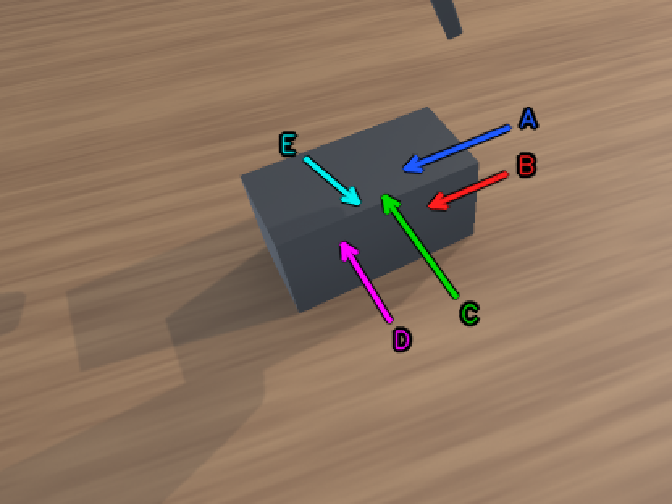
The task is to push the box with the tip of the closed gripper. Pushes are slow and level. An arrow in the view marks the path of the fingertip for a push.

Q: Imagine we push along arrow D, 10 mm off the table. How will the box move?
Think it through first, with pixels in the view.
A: The push goes from (389, 320) to (343, 244).
In the view, it goes mostly up.
The center of mass is at (365, 207). Projected to the push's height, it's at (367, 223).
The push's line passes left of the center of mass.
Pushing up, left of the center of mass, turns it clockwise.
Answer: It slides, and turns clockwise by about 40° (seen from above).
